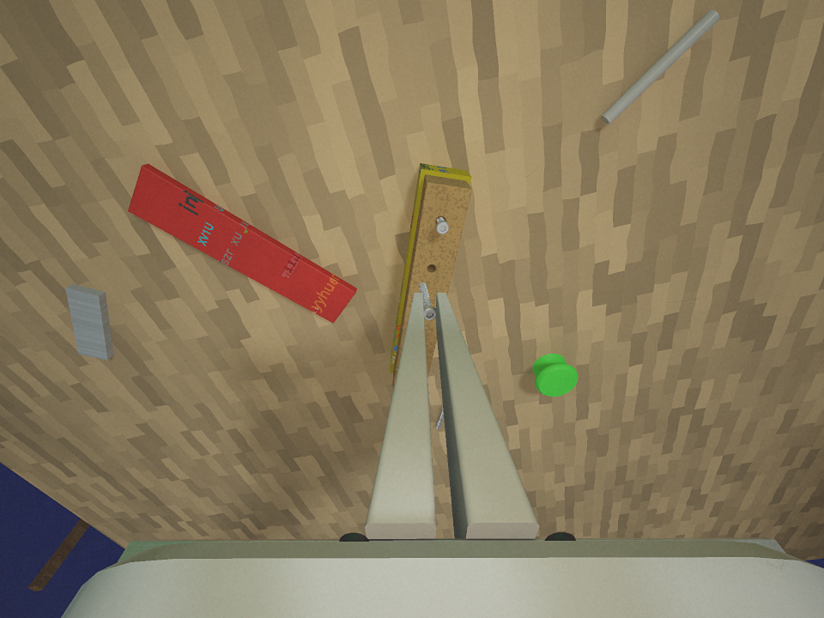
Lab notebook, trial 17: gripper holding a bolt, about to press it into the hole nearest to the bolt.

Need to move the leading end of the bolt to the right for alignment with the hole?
Yes

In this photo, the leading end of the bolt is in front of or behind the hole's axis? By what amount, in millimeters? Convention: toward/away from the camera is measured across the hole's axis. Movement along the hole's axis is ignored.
In front, 2.8 mm

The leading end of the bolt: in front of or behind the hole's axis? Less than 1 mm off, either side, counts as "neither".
In front

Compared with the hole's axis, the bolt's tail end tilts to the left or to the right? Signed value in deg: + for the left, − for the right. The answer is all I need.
-4

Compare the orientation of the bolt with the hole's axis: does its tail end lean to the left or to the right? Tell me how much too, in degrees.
Right, 4 degrees
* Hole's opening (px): (431, 269)
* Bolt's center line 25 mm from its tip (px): (429, 312)
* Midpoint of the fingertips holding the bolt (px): (429, 306)
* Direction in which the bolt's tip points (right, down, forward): [-0.09, -0.53, 0.85]
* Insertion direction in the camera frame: [-0.02, -0.53, 0.85]
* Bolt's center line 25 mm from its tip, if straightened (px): (424, 312)
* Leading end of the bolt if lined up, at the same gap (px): (434, 289)
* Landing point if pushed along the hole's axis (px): (420, 266)
